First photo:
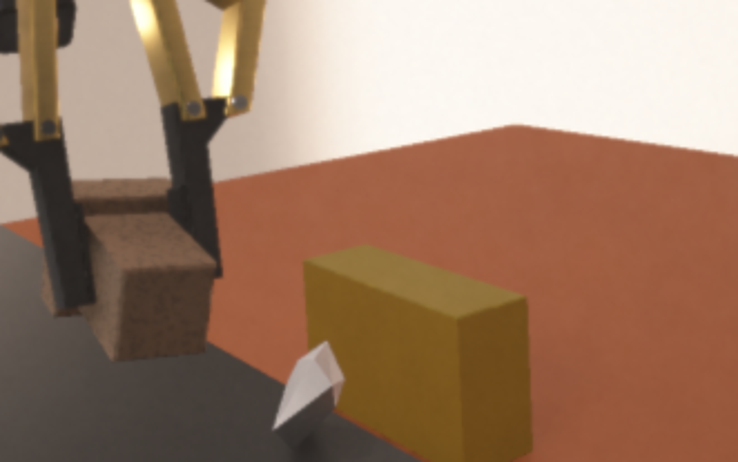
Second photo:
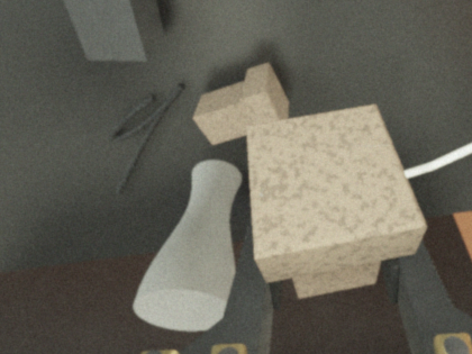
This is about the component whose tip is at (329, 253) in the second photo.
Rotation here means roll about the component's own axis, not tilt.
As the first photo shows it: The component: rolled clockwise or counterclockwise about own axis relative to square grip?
Clockwise

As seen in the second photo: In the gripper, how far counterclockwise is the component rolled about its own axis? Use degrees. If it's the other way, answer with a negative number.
8
